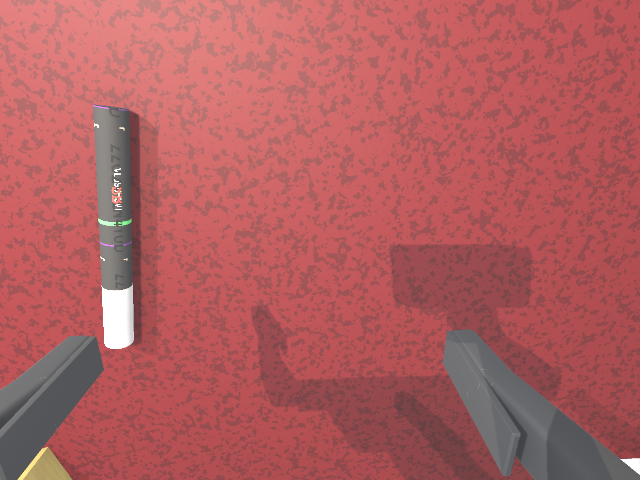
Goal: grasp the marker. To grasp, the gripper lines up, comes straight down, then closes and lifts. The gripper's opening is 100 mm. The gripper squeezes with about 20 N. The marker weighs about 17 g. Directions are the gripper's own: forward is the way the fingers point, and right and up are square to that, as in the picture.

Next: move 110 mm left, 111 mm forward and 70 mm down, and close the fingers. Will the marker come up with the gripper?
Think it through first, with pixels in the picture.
Open fingertips: (40, 339) and (200, 336)
Their height above the table: 6 mm
Way in: clear.
The fingers overlap it by 10 mm from their tips.
Width at the pads: 16 mm
Once gripped, the pads press on it about 5° from head-on.
Weight: about 17 g
Center of mass: (116, 237), 67 mm horizontally from the middle of where it's gripped
The pads can hold that.
Answer: Yes

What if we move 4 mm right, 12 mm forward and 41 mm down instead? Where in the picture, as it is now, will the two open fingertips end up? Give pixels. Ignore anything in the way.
(153, 428) and (430, 421)

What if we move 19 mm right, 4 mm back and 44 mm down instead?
(181, 474) and (490, 465)

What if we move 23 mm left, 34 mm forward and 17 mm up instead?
(77, 255) and (355, 252)

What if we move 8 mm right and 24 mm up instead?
(115, 276) and (484, 272)

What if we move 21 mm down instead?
(114, 410) and (436, 403)

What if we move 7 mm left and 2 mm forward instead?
(78, 349) and (418, 344)

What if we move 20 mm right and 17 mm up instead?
(161, 300) and (519, 295)
